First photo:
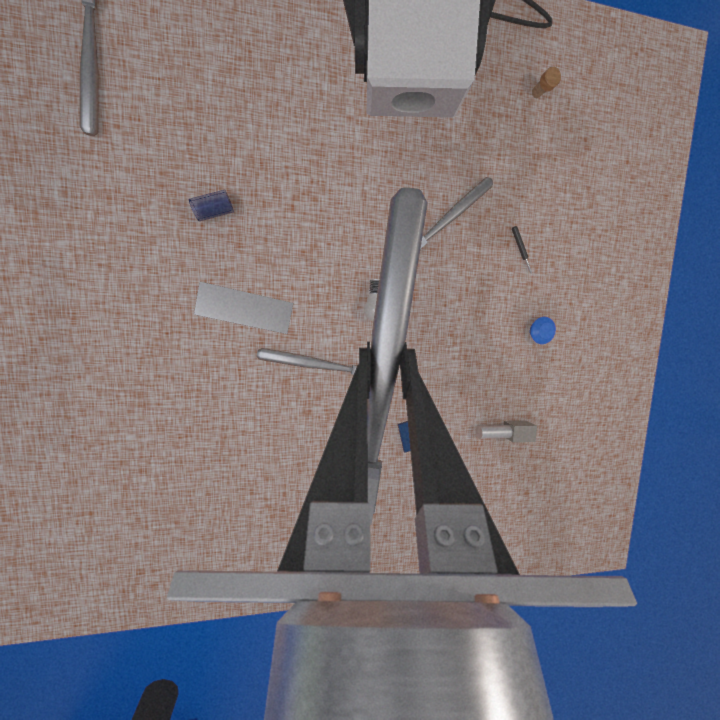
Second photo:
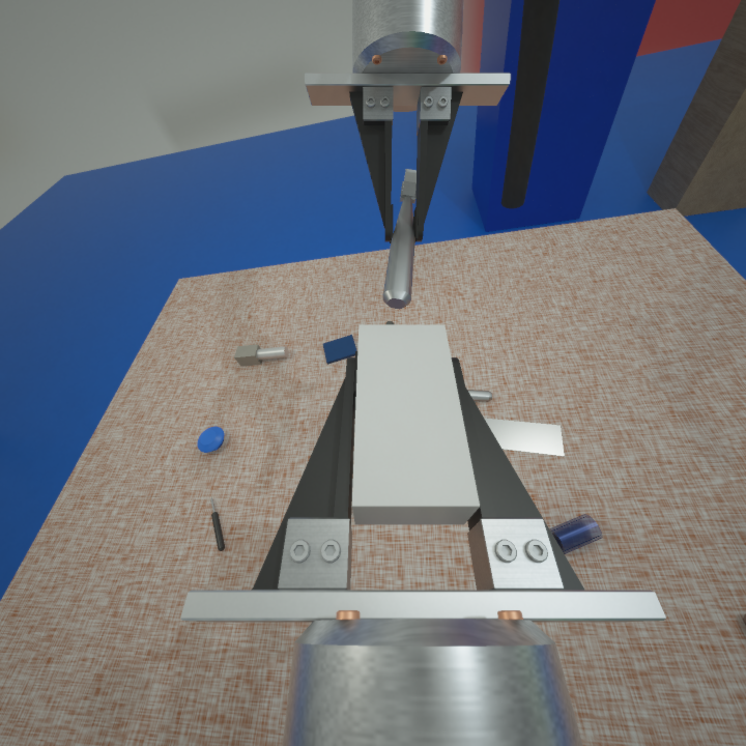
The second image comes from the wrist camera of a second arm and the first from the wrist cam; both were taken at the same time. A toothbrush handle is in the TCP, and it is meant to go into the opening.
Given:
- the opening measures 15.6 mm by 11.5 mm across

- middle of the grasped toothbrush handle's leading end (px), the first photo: [410, 190]
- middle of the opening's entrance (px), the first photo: [413, 102]
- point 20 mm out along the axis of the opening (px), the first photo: [410, 163]
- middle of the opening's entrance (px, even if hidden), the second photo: [402, 338]
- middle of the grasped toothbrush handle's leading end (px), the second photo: [396, 303]
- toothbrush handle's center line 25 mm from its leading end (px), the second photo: [399, 273]
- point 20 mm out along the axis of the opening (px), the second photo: [399, 307]
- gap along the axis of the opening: 28.0 mm
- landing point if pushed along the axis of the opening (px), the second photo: [399, 345]
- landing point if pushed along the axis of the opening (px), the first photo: [414, 109]
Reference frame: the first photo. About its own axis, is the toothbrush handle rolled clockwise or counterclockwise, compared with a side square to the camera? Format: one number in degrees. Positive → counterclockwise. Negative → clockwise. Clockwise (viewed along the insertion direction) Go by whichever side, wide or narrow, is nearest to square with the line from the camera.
-0.5
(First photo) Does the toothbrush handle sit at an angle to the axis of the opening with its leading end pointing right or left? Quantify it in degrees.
6.5° right
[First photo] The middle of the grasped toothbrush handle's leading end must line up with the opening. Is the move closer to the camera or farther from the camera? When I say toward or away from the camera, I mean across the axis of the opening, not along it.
closer
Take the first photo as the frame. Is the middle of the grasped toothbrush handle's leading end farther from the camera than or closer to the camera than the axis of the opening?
farther
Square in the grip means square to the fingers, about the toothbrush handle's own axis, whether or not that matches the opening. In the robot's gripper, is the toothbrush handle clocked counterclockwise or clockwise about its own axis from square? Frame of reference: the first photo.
counterclockwise
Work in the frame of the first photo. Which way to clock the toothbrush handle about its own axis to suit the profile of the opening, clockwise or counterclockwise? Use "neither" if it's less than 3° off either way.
clockwise
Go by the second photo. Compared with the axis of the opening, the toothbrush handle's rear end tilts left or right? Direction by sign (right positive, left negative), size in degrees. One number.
6.6
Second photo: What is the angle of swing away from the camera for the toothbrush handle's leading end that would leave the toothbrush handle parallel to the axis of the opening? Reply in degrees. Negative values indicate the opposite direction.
0.8
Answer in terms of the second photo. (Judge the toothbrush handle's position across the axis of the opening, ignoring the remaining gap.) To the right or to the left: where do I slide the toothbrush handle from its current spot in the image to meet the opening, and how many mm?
To the right, 1.5 mm
